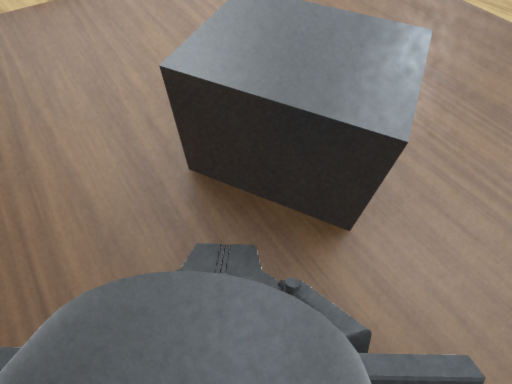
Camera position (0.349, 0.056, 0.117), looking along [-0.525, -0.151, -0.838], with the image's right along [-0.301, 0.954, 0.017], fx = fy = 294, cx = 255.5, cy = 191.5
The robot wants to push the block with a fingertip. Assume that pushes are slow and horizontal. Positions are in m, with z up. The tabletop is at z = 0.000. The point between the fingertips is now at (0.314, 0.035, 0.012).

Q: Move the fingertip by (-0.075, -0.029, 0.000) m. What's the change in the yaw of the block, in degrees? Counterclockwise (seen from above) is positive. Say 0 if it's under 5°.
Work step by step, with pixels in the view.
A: The push goes from (226, 255) to (224, 109).
In the view, it goes mostly up.
The center of mass is at (295, 108). Projected to the push's height, it's at (291, 135).
The push's line passes left of the center of mass.
Pushing up, left of the center of mass, turns it clockwise.
Answer: -25
